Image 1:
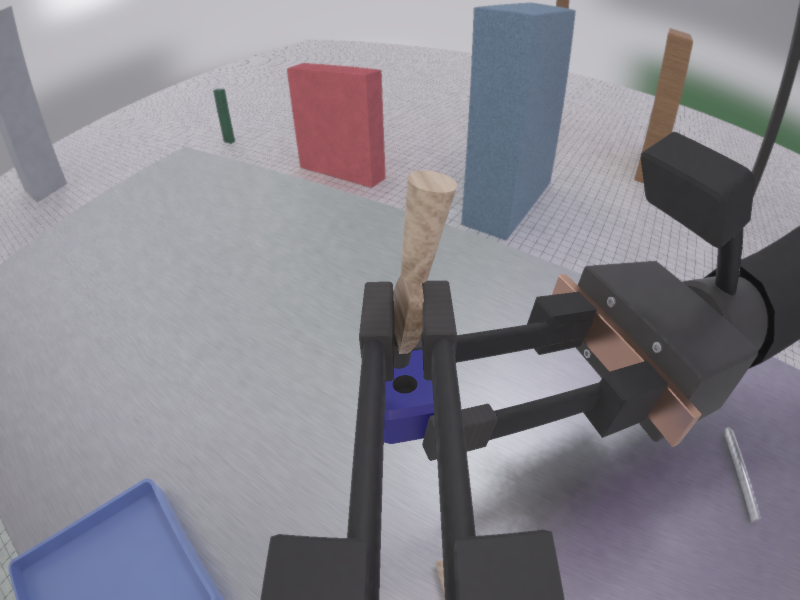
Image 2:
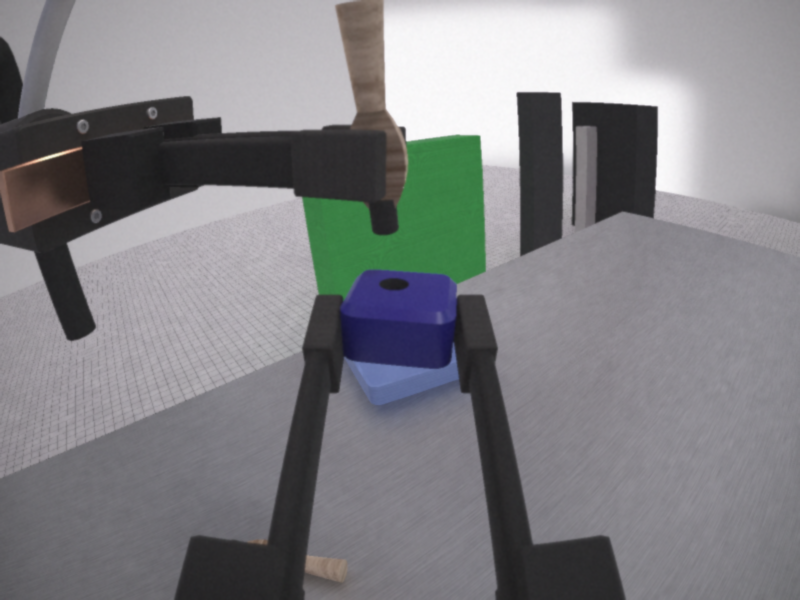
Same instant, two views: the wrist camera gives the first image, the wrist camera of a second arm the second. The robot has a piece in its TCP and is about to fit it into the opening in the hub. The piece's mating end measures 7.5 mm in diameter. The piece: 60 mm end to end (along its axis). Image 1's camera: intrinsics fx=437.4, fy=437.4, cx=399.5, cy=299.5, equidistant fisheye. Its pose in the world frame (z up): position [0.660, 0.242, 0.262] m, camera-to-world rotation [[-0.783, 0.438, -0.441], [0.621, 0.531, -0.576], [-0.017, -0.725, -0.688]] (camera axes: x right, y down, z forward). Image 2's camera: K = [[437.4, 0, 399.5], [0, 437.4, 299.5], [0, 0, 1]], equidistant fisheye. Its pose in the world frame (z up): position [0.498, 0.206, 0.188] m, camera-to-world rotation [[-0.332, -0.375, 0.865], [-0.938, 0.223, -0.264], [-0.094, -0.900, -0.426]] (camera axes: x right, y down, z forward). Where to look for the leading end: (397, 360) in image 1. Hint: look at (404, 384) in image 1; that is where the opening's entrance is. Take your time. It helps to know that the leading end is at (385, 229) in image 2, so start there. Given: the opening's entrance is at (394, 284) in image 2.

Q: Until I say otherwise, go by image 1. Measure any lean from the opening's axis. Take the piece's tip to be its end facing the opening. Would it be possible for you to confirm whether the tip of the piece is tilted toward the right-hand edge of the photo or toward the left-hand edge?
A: It is tilted toward the left-hand edge.
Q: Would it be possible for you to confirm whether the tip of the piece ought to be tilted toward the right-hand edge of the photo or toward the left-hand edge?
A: It ought to be tilted toward the right-hand edge.
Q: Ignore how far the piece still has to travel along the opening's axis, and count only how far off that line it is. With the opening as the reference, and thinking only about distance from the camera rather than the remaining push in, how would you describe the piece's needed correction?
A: Further from the camera
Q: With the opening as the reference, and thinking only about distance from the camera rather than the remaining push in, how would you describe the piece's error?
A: Closer to the camera than the target
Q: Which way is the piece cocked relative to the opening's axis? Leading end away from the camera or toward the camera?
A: Away
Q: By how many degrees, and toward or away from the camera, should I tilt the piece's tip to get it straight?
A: 4 degrees, toward the camera.
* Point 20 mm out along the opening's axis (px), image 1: (403, 340)
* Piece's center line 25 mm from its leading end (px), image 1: (409, 299)
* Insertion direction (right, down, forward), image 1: [0.03, 0.80, 0.60]
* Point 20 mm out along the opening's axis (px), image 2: (395, 215)
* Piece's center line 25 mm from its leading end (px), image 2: (375, 141)
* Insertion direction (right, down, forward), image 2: [-0.02, 0.89, 0.45]
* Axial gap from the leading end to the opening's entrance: 15.0 mm
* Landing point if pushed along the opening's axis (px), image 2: (385, 279)
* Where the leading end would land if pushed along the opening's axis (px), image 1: (399, 391)
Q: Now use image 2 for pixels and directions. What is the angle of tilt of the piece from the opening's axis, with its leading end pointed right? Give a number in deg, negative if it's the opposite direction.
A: 6
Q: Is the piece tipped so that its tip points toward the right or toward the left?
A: Its tip points toward the right.
